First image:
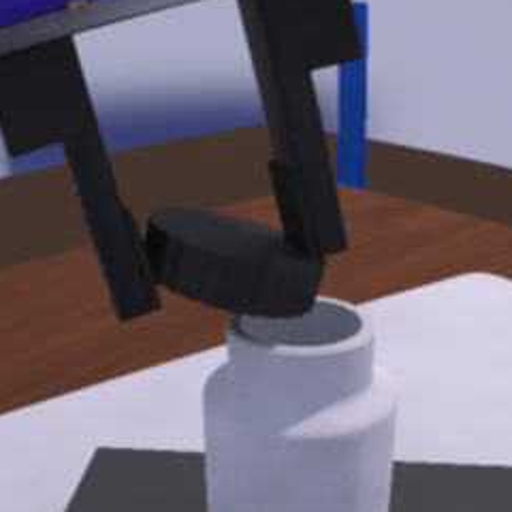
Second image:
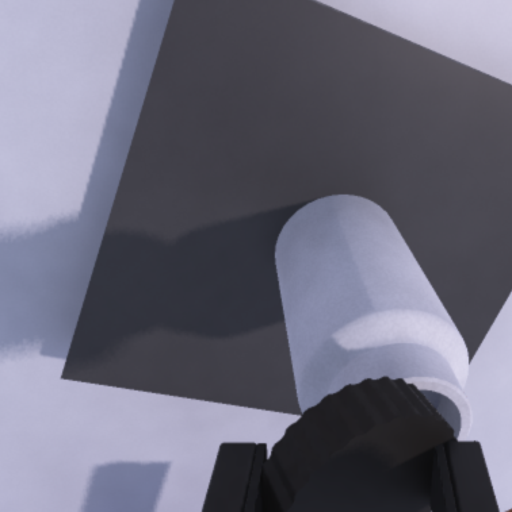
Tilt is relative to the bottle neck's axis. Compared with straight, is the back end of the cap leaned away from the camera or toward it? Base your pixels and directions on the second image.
Away from the camera
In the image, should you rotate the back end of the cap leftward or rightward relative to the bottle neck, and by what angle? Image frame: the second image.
Leftward, 16°
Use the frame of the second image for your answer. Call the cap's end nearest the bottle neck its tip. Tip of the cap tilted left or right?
Left
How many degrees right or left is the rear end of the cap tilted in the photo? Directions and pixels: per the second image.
16° right.
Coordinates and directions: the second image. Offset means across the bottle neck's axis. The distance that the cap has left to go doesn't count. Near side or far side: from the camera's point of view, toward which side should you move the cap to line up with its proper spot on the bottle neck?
Far side
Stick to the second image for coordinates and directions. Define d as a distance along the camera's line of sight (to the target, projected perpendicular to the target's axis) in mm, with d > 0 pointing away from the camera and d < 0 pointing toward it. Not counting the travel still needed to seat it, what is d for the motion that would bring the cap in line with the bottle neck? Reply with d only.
11
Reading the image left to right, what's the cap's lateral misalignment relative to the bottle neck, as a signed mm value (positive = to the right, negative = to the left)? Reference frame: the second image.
-14 mm
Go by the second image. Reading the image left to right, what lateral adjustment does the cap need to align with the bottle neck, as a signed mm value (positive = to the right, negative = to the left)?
+14 mm
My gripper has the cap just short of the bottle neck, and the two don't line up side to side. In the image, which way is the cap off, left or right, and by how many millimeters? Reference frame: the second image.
Left, 14 mm
